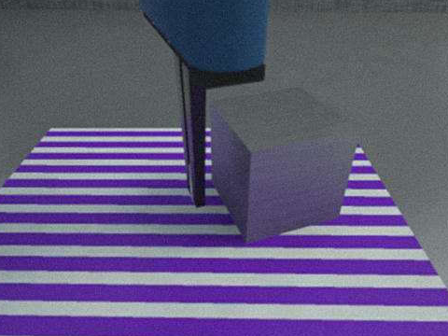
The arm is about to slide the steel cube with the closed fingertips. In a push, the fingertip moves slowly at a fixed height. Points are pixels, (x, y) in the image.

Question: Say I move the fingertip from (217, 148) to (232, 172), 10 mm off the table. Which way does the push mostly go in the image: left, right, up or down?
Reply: down

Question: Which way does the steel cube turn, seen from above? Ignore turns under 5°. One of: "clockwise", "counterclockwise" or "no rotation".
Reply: counterclockwise
